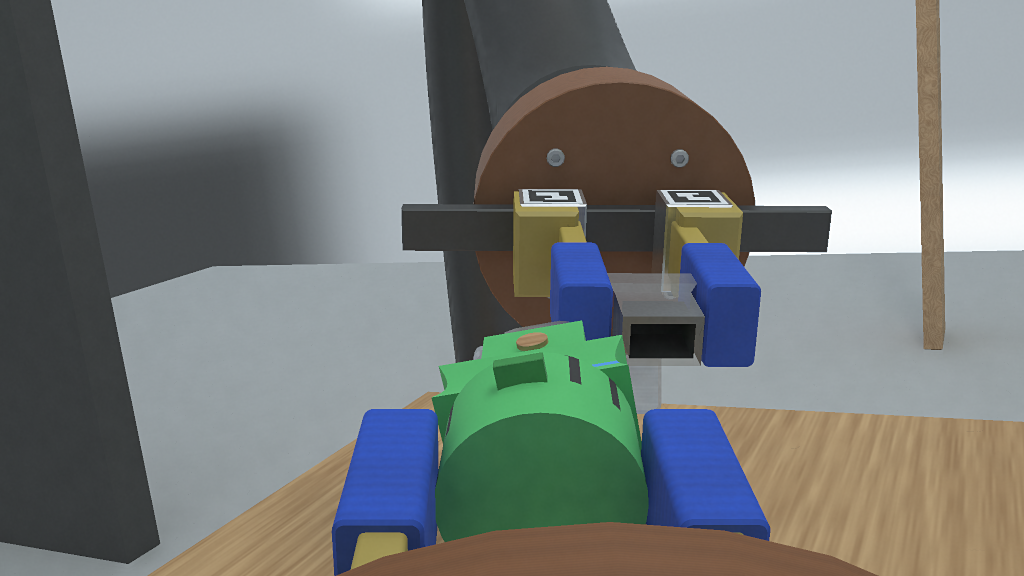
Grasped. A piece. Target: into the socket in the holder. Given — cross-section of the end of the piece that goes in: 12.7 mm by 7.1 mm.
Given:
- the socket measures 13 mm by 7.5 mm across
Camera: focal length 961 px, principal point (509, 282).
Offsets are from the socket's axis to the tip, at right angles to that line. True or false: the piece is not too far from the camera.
True

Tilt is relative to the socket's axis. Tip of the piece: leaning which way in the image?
Right

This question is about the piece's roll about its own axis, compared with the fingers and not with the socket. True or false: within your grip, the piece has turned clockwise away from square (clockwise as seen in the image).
False

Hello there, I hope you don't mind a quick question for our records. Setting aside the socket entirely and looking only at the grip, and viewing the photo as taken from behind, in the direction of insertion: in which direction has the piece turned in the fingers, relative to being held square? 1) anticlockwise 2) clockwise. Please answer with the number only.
1

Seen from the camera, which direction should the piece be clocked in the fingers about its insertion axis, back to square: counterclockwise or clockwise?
clockwise

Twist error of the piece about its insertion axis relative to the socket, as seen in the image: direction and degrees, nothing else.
counterclockwise 11.7°

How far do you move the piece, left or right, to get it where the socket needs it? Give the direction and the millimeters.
23.3 mm right
